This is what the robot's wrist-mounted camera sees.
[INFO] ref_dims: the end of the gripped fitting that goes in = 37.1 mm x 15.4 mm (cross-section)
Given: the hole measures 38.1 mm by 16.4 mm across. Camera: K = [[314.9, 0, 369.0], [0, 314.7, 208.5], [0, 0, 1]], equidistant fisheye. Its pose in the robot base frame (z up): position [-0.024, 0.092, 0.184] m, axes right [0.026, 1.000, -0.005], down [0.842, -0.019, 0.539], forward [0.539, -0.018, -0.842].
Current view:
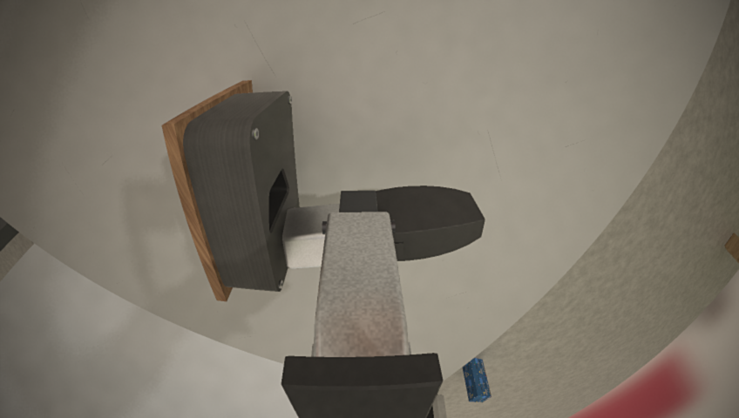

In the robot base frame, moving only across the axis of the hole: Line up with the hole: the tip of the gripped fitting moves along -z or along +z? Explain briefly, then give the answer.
Move down in the image ≈ -18.6 mm, along [0.83, -0.05, 0.56]
Move farther from the camera ≈ -10.4 mm, along [0.56, -0.03, -0.83]
z: -18.6 × 0.56 + -10.4 × -0.83 = -1.8 mm
Final answer: -z

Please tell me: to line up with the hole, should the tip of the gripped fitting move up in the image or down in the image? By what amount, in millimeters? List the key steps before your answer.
Tip at (288, 233), hole at (278, 195)
Gap along the axis ≈ 2.7 mm
Pushed straight in, it lands at (282, 233)
Its miss has a component of 37.6 px down in the image
Scale that way ≈ 2.02 px/mm
Offset = 37.6 / 2.02 = 18.6 mm
Final answer: 18.6 mm up

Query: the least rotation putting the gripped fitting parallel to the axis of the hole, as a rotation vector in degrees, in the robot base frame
[5, 0, -6]

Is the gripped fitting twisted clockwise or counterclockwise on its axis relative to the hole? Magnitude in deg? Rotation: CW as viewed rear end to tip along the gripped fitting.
5° counterclockwise

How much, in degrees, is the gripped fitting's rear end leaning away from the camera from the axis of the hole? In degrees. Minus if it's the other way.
1

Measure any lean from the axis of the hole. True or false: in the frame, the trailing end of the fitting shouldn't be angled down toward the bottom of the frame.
False

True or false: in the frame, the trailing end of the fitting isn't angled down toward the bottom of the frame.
True

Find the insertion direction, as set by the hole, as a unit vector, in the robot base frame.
[-0.06, -1.00, 0.00]

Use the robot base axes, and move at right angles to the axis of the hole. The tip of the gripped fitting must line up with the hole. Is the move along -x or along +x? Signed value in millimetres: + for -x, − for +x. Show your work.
Move down in the image ≈ -18.6 mm, along [0.83, -0.05, 0.56]
Move farther from the camera ≈ -10.4 mm, along [0.56, -0.03, -0.83]
x: -18.6 × 0.83 + -10.4 × 0.56 = -21.3 mm
Final answer: 21.3

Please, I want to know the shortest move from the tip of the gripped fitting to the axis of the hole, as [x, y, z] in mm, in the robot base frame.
[-21.2, 1.2, -1.8]

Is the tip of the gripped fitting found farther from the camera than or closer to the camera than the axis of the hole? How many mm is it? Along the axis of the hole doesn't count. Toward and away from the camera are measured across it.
10.4 mm farther

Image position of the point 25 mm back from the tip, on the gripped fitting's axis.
(336, 228)

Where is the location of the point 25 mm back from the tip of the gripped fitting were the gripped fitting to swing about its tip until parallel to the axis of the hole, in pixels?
(336, 235)

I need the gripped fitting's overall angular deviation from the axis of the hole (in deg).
7
